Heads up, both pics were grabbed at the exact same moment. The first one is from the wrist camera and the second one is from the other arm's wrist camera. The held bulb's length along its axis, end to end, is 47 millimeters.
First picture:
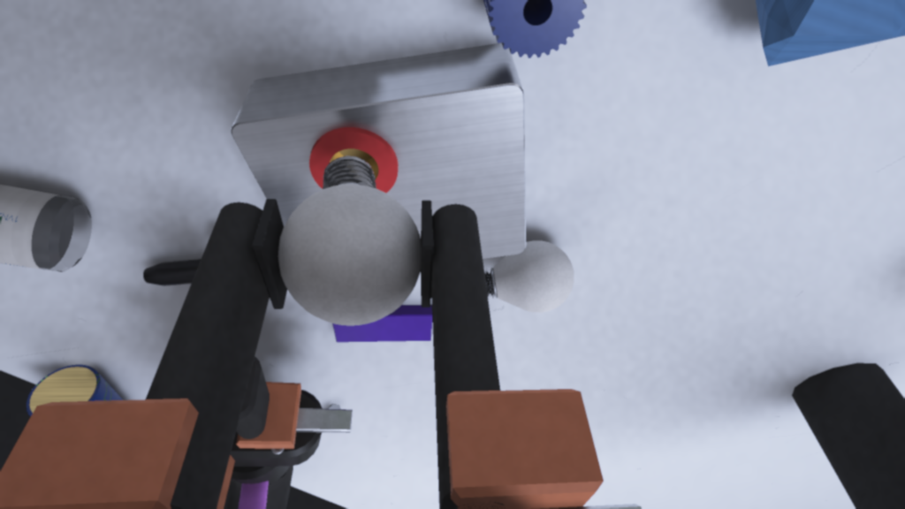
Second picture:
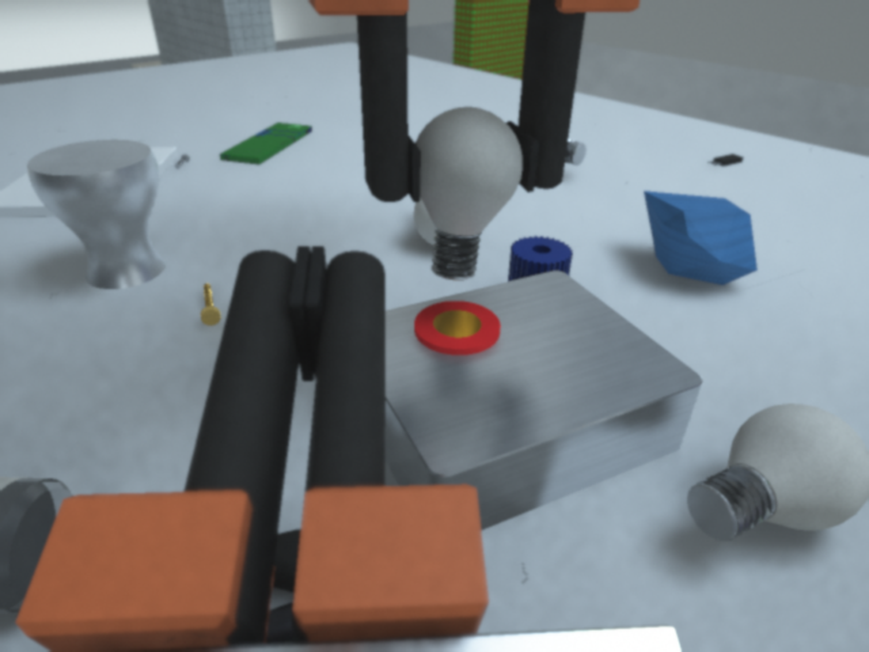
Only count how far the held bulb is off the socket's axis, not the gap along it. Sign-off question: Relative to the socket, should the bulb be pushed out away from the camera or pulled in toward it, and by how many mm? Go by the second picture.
In toward the camera, 7.4 mm
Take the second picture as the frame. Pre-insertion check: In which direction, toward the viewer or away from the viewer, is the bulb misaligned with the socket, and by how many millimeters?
Away from the viewer, 7.4 mm
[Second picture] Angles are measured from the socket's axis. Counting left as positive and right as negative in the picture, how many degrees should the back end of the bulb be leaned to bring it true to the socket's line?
5°
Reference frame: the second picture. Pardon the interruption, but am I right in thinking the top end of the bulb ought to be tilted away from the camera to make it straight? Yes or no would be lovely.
No
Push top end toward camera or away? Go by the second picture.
toward
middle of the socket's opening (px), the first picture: (354, 169)
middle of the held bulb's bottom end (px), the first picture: (349, 177)
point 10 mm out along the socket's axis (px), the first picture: (351, 190)
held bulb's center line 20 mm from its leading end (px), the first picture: (351, 222)
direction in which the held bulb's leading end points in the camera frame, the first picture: [-0.18, -0.65, 0.73]
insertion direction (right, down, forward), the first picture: [-0.06, -0.74, 0.67]
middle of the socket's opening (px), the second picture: (457, 323)
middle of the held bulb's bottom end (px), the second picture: (453, 272)
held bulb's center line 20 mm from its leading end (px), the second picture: (461, 207)
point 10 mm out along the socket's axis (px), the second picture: (458, 295)
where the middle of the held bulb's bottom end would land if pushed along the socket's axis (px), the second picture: (451, 310)
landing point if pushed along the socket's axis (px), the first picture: (353, 148)
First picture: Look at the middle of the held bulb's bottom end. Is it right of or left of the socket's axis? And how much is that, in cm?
0.11 cm left
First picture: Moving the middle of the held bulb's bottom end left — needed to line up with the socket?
no
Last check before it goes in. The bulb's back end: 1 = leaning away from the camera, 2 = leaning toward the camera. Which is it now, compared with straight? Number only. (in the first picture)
2
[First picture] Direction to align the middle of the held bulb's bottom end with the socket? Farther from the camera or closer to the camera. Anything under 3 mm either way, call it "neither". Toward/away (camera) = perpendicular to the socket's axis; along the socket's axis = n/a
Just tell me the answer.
farther
